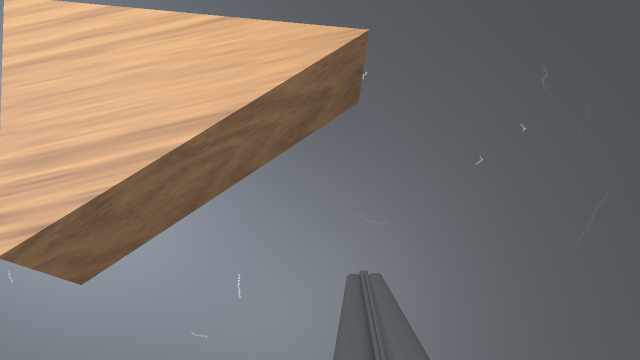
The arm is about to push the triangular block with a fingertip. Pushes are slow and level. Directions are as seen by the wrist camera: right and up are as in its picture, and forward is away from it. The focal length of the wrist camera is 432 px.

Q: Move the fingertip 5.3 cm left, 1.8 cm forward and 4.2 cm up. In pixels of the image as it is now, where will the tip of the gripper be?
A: (163, 124)

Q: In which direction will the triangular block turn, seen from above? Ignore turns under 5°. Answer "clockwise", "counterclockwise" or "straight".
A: straight

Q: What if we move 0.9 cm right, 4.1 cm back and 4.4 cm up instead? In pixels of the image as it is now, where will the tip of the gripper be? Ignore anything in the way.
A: (455, 55)

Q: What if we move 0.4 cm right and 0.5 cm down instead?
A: (380, 318)

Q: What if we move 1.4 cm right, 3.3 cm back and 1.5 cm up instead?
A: (475, 252)
